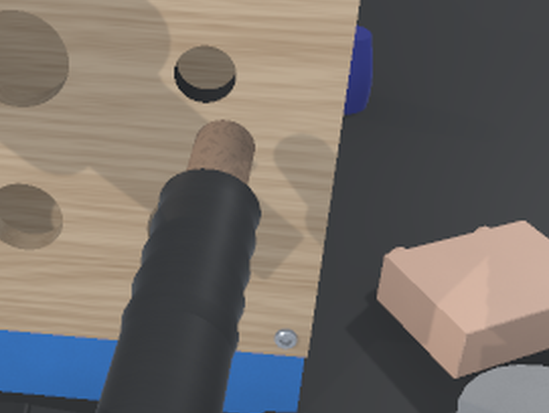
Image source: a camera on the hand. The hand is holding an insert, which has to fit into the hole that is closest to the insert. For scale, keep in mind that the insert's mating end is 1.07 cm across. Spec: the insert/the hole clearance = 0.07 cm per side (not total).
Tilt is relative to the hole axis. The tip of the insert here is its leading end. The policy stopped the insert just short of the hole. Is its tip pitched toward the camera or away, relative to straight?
Its tip is pitched toward the camera.
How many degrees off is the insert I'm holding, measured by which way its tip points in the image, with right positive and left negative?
5°
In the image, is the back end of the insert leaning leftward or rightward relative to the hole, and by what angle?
Leftward, 5°
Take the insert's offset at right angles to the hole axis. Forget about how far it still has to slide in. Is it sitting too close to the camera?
No
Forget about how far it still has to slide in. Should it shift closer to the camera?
Yes
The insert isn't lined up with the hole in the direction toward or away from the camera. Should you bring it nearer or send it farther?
Nearer
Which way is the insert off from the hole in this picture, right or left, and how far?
Right, 5 mm
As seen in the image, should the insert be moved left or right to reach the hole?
Left
